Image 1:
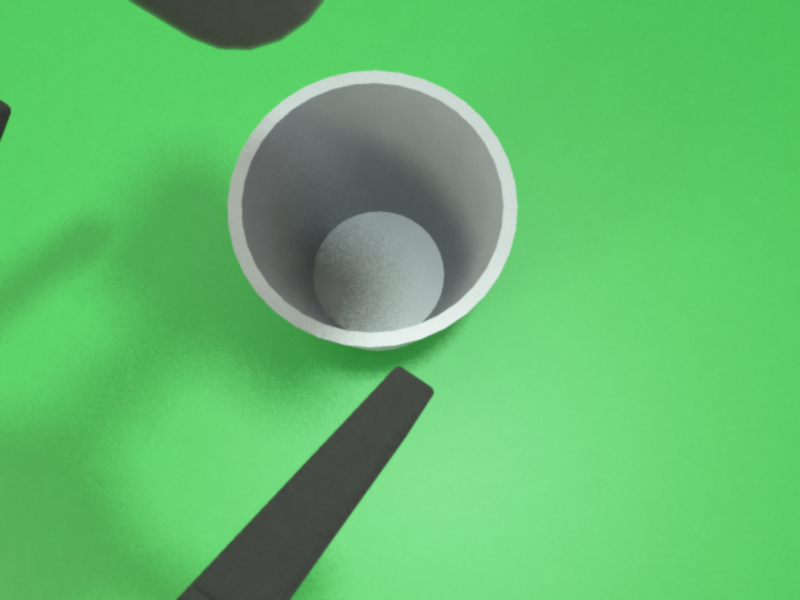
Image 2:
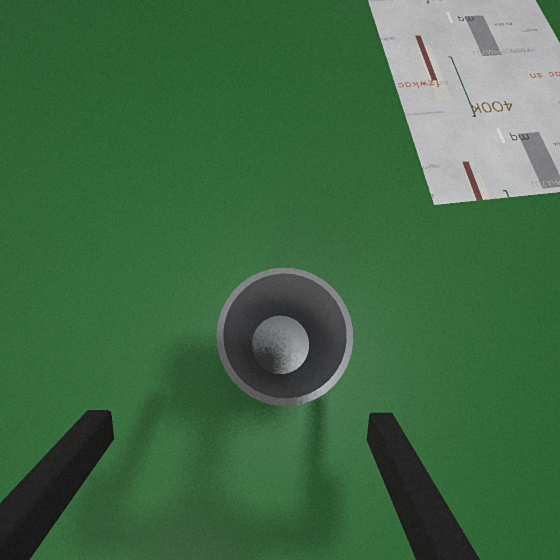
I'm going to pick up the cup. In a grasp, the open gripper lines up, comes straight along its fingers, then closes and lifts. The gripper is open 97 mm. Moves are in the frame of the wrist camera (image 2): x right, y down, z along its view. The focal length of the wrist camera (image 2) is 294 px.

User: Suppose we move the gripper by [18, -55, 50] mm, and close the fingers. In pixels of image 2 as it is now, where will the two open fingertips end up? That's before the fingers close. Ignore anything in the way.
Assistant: [197, 280] and [372, 284]

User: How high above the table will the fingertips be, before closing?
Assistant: 79 mm

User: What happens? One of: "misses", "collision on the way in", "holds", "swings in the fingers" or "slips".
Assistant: slips

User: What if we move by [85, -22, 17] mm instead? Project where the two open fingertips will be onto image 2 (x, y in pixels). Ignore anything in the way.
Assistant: [330, 354] and [545, 357]

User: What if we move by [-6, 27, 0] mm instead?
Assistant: [98, 495] and [353, 495]
